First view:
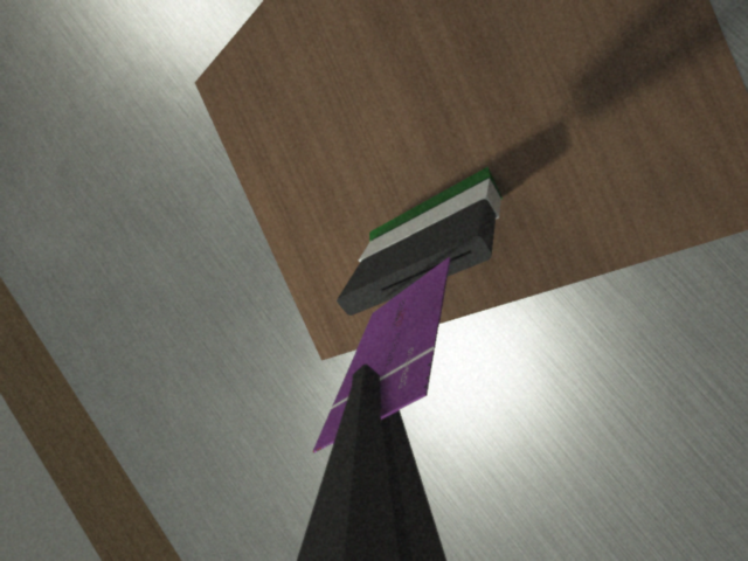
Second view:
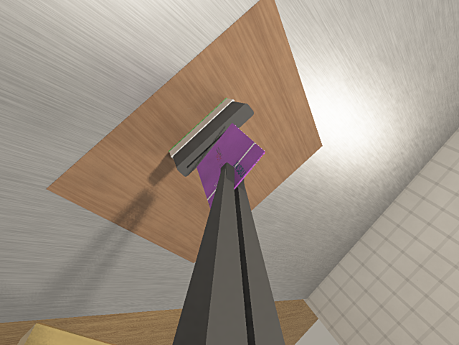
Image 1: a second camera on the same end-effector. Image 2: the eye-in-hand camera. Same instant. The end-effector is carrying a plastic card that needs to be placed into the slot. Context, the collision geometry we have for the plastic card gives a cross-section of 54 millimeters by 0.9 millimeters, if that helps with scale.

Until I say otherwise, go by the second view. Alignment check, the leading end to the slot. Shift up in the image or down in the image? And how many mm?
5 mm down

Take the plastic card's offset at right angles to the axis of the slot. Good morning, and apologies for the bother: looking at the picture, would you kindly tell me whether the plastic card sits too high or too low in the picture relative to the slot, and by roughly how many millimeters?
Too high, by 5 mm

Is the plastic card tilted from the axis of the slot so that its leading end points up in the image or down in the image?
up

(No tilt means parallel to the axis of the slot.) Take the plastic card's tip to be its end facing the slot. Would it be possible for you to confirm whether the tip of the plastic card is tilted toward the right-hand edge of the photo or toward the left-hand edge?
It is tilted toward the right-hand edge.

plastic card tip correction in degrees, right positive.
-2.8

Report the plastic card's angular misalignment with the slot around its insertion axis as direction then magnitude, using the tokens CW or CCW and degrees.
CCW 10.8

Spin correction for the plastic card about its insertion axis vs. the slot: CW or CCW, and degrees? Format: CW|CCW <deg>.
CW 10.8

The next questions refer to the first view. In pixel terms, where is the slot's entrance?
x=423, y=272

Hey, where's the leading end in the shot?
x=408, y=287

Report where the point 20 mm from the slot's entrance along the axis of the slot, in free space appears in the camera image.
x=414, y=295

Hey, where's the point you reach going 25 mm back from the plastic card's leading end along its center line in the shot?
x=399, y=315

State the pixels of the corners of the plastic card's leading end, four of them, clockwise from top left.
x=374, y=311, x=447, y=258, x=448, y=259, x=375, y=312

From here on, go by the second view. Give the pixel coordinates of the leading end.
x=214, y=145

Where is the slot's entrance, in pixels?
x=207, y=148

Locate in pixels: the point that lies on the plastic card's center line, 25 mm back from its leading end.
x=219, y=154

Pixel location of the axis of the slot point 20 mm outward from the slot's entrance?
x=211, y=153

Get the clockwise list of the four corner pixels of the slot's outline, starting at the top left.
x=186, y=166, x=226, y=129, x=227, y=130, x=187, y=167

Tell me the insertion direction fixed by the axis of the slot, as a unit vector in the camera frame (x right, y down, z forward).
[-0.29, -0.30, 0.91]

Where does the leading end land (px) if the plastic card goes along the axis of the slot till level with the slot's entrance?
x=212, y=143

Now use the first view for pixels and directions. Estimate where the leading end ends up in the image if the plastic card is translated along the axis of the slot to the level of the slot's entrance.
x=412, y=277
